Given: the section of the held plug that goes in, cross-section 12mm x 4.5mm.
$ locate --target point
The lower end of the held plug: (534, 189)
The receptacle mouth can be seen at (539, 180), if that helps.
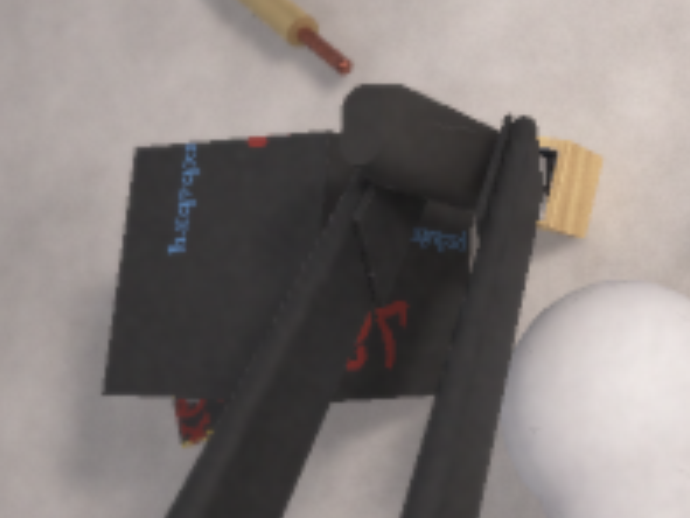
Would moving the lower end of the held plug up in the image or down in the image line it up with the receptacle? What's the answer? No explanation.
Up
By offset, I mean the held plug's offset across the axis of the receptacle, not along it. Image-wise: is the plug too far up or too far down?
Too far down
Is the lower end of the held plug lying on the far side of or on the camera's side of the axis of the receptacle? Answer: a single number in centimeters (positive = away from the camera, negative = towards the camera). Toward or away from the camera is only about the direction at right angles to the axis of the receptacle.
-0.26
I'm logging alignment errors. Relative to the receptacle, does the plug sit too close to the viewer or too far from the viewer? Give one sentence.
It sits too close to the viewer.
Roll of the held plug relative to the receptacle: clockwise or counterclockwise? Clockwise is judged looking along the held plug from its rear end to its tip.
Counterclockwise
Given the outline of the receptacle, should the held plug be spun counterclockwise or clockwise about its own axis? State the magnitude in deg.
Clockwise, 15°
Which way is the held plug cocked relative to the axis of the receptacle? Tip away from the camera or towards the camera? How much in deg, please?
0°
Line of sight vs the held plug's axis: 30°
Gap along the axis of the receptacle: 0.49 cm
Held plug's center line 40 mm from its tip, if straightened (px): (402, 139)
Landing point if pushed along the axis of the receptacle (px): (546, 194)
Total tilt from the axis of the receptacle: 0°
